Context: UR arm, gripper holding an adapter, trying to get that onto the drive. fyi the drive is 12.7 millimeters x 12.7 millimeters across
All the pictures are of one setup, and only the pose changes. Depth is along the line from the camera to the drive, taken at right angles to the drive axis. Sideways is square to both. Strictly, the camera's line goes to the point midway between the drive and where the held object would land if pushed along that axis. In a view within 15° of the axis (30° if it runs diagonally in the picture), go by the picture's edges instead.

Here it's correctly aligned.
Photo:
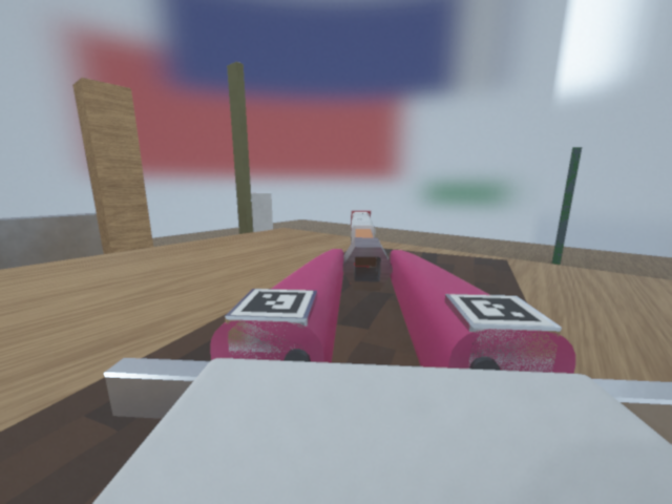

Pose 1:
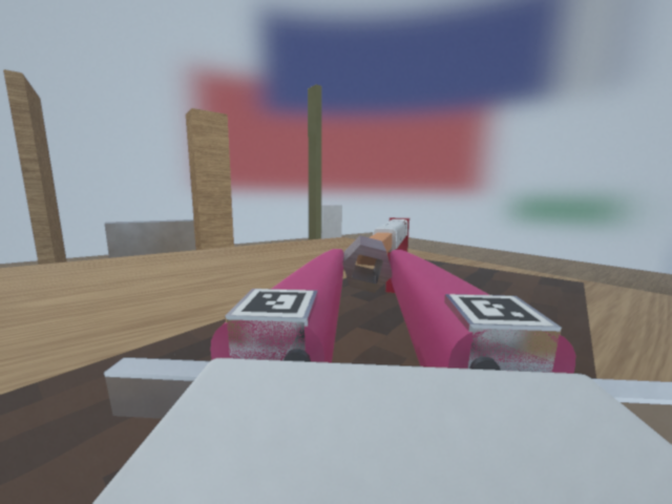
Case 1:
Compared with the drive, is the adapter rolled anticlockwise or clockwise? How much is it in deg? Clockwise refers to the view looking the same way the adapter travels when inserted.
13° clockwise
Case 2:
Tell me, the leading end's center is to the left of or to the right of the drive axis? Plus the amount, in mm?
0.1 mm right
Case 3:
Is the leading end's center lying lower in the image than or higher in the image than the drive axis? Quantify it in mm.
0.1 mm lower
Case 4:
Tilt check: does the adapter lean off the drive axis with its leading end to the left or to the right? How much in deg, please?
14° left
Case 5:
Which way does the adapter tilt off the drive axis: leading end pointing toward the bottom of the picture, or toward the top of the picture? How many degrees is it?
3° up
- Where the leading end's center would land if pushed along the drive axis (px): (367, 255)
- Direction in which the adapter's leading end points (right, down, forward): [0.07, -0.23, 0.97]
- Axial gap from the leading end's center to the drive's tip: 3.4 mm

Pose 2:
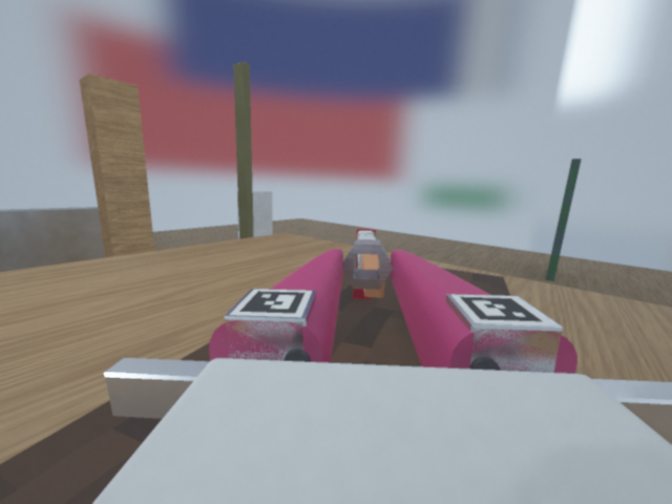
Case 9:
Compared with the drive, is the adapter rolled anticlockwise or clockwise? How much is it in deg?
2° anticlockwise
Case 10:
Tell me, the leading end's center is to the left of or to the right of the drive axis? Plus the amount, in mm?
1.2 mm left
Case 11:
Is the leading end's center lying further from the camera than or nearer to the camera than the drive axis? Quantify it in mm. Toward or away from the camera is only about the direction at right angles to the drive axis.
23.3 mm nearer
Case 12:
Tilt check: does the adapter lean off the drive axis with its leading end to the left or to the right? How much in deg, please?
2° right
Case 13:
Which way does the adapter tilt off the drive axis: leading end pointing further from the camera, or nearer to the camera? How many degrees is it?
6° further
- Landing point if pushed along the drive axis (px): (366, 254)
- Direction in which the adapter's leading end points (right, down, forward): [0.12, -0.14, 0.98]
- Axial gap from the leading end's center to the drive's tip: 11.1 mm

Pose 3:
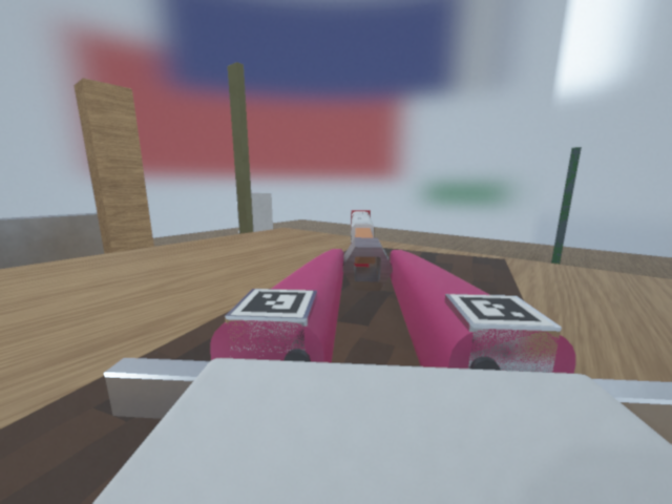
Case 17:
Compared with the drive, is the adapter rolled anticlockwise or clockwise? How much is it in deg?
0°
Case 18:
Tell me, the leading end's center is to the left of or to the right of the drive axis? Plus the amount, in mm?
0.1 mm right
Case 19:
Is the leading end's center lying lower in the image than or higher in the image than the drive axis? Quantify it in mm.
0.1 mm lower
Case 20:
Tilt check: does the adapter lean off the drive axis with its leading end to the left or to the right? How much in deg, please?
0°
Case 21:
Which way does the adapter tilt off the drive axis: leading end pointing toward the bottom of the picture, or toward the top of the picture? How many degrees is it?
0°
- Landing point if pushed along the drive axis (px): (365, 253)
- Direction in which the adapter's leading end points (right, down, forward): [0.07, -0.22, 0.97]
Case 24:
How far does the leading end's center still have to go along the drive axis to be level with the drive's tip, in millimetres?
Can't tell exactly when looking along the axis: about 0 to 17 mm. A side view would settle it.

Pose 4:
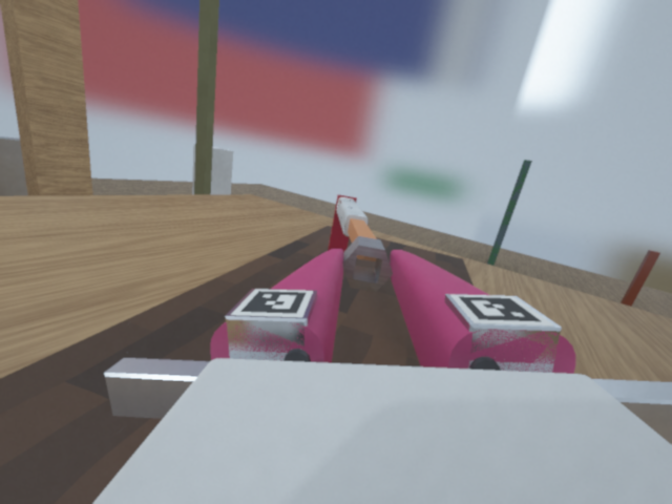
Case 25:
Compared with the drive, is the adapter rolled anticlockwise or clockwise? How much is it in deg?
0°
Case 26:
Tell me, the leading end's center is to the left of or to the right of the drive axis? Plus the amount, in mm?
3.0 mm left
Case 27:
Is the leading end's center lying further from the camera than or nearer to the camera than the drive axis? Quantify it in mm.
2.0 mm nearer
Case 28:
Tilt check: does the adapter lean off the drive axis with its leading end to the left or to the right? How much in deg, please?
4° right
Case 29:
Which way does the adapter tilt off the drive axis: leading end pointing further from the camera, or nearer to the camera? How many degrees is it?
8° further
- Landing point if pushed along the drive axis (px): (362, 250)
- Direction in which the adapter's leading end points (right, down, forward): [0.07, -0.23, 0.97]
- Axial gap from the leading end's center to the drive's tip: 11.7 mm

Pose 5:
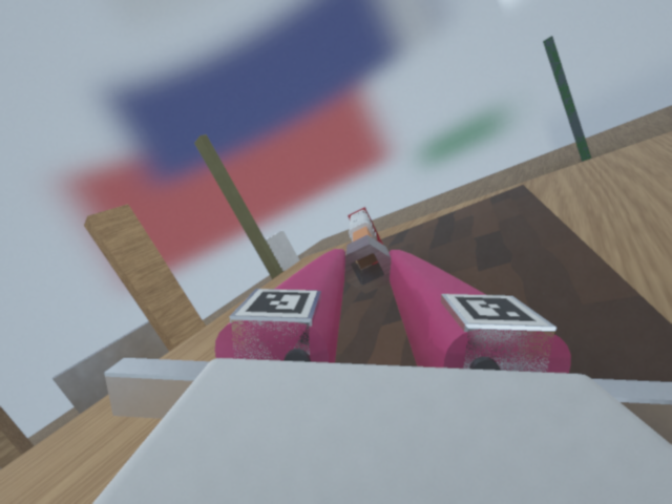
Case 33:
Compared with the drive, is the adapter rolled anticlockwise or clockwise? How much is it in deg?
0°
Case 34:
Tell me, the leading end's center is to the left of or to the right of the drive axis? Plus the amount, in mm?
0.1 mm left
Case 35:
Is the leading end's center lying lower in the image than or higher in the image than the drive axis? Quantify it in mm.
0.1 mm lower
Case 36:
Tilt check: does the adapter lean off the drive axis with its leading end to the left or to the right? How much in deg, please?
0°
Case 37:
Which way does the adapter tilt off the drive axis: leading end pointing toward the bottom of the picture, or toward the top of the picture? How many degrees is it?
0°
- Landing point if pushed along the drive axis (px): (365, 255)
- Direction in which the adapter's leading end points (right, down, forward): [0.07, -0.23, 0.97]
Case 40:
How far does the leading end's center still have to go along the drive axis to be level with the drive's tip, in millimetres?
Can't tell exactly when looking along the axis: about 0 to 11 mm. A side view would settle it.

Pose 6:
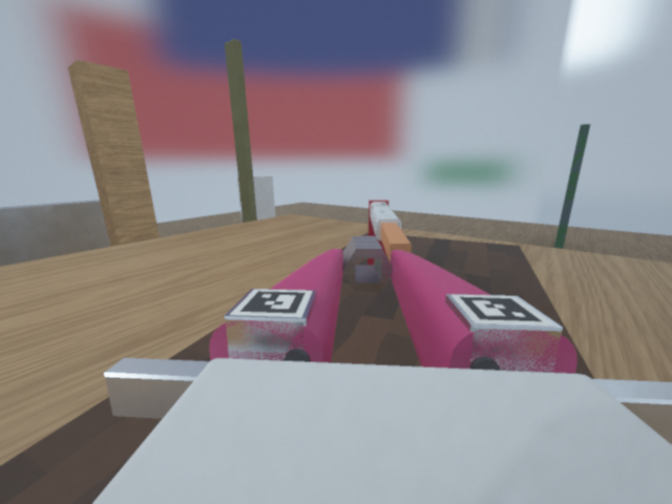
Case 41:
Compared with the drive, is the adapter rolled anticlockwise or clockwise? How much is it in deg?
1° clockwise
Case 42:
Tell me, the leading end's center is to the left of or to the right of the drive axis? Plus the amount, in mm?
21.4 mm left
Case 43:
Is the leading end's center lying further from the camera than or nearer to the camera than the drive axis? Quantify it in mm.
7.5 mm nearer
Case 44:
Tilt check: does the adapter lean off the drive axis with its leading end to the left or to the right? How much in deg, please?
4° left
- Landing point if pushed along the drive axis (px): (363, 252)
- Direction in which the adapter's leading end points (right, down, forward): [0.00, -0.28, 0.96]
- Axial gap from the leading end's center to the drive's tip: 5.8 mm

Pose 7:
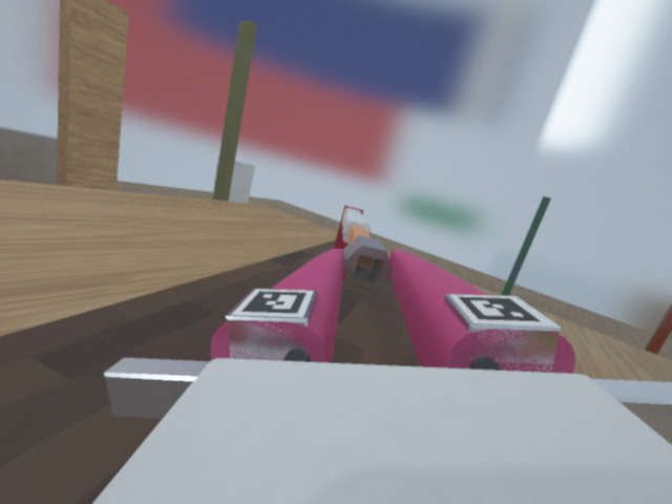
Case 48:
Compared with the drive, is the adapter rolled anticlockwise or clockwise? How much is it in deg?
0°
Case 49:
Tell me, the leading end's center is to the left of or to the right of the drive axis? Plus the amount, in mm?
0.0 mm
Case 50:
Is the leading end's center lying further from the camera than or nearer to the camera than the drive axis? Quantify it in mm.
0.0 mm
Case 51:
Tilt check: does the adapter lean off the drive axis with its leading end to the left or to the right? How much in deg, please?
0°
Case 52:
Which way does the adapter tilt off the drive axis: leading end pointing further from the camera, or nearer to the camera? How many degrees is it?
0°
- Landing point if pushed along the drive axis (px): (363, 254)
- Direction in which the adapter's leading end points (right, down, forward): [0.01, -0.24, 0.97]
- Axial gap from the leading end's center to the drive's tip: 2.9 mm
